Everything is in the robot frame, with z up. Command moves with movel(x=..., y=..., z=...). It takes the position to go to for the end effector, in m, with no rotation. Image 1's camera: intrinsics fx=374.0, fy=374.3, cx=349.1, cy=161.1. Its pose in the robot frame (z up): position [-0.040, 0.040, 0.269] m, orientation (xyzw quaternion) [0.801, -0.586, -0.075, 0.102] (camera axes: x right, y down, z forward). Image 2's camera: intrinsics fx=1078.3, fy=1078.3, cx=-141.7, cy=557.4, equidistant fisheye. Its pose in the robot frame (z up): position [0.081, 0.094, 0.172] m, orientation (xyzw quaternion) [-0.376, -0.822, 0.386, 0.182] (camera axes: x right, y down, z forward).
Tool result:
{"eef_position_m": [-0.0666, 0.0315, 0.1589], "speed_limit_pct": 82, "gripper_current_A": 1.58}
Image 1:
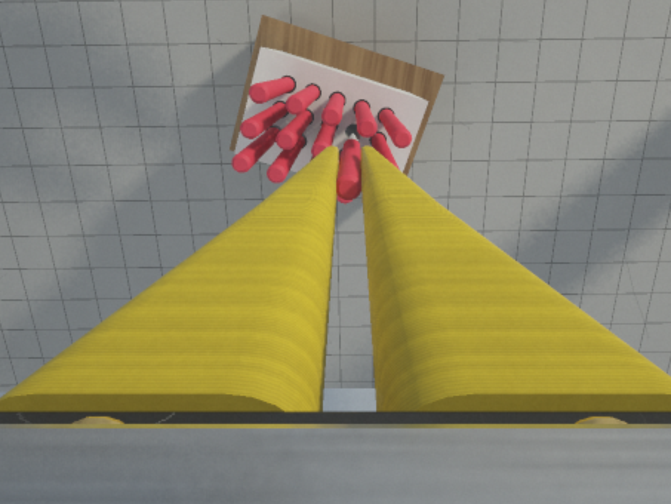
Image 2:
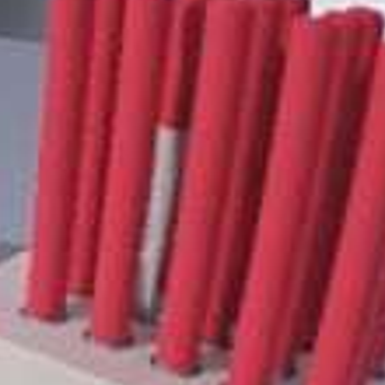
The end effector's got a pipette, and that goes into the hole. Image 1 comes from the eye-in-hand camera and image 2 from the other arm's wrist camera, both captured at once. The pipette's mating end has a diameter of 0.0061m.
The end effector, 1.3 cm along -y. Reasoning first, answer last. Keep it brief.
Now at [-0.0666, 0.0315, 0.1589]
Move by [0.0000, -0.0130, 0.0000]
x: -0.0666 + 0.0000 = -0.0666
y: 0.0315 - 0.0130 = 0.0185
z: 0.1589 + 0.0000 = 0.1589
Final answer: movel(x=-0.0666, y=0.0185, z=0.1589)
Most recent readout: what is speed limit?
82%
